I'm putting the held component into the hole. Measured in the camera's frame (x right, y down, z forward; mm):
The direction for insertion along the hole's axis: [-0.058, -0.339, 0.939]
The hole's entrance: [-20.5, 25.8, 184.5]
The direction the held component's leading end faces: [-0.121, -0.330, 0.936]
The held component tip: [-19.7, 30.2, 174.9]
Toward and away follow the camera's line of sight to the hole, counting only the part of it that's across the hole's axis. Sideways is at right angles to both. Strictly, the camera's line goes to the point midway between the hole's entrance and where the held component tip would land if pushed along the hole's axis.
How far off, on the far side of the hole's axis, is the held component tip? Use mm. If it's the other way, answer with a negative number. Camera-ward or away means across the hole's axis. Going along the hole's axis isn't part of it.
+1
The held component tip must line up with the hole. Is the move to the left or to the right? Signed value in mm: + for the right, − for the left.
0
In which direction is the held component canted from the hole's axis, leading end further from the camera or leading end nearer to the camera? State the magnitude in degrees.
1° further
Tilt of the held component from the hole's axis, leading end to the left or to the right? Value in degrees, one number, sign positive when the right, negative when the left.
-4
